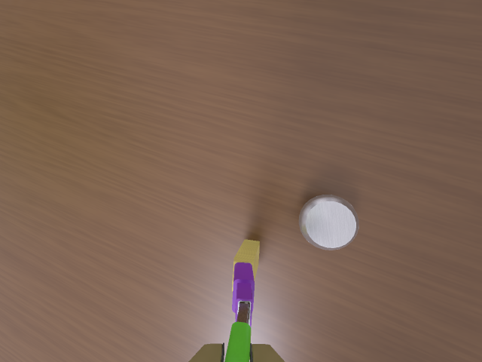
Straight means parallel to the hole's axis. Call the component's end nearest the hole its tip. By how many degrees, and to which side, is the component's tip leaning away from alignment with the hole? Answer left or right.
7 degrees, right

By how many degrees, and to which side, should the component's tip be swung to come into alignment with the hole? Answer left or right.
7 degrees, left
